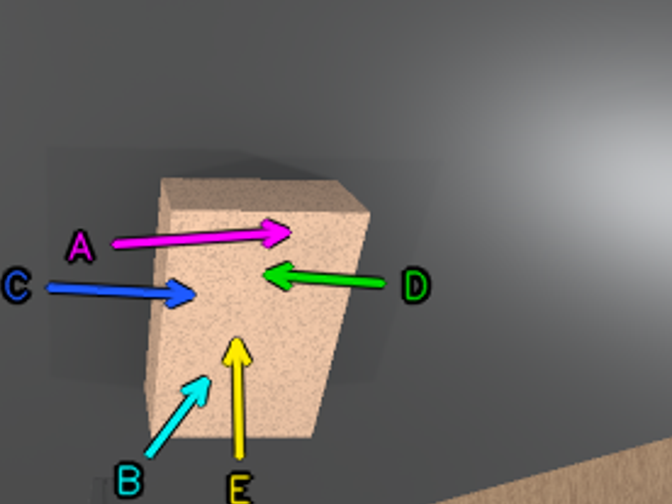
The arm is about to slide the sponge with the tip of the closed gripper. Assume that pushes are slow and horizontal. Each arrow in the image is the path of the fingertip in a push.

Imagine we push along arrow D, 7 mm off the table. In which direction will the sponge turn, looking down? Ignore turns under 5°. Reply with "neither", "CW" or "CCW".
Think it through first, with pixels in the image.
The push goes from [381, 283] to [268, 274].
In the image, it goes mostly left.
The center of mass is at [240, 314]. Projected to the push's height, it's at [235, 303].
The push's line passes above the center of mass.
Pushing left, above the center of mass, turns it counterclockwise.
Answer: CCW
